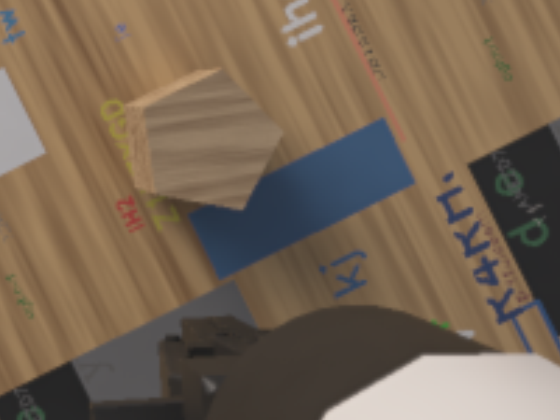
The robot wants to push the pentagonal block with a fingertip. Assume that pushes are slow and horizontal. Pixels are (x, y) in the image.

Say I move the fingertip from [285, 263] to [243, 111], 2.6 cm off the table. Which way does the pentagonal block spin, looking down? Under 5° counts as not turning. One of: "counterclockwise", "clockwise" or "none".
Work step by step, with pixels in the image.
In the image, it goes mostly up.
The center of mass is at [196, 140].
The push's line passes right of the center of mass.
Pushing up, right of the center of mass, turns it counterclockwise.
Answer: counterclockwise
